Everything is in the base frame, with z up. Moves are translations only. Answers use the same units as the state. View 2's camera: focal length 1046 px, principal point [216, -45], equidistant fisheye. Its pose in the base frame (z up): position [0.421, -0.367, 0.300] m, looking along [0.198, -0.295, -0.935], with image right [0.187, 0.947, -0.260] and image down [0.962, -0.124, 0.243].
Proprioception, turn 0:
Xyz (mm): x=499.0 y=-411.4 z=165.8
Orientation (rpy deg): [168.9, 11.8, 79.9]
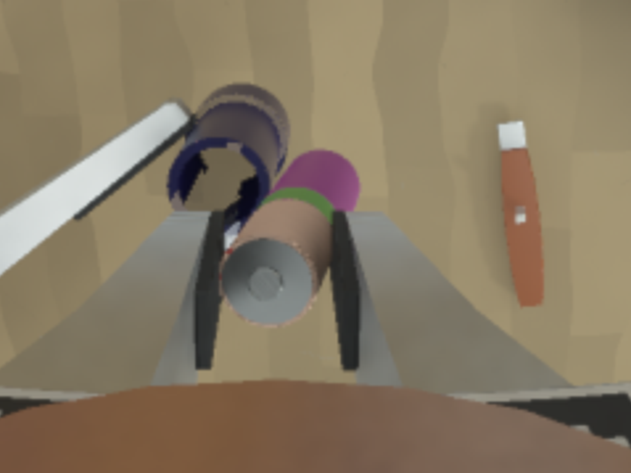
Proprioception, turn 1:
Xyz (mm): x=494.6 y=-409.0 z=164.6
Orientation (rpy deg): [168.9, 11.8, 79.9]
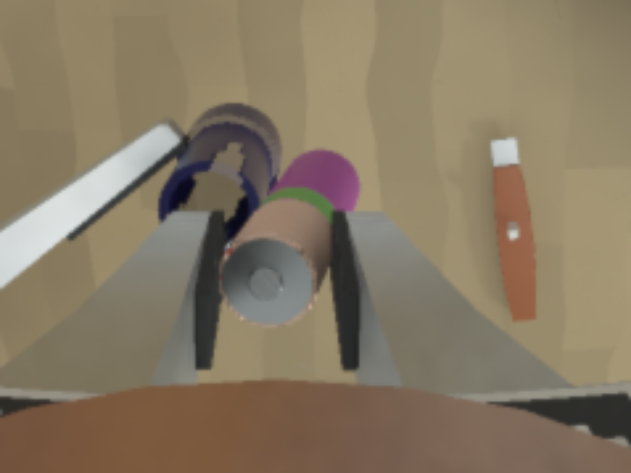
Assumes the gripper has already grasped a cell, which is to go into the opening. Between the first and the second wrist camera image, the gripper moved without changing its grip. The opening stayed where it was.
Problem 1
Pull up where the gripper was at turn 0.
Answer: x=499.0 y=-411.4 z=165.8

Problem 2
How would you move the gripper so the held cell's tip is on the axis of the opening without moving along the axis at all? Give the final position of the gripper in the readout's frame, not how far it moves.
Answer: x=497.7 y=-430.9 z=169.2

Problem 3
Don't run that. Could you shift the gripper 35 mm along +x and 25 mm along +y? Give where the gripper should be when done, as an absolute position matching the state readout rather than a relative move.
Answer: x=529.6 y=-384.0 z=164.6

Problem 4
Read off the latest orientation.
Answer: [168.9, 11.8, 79.9]
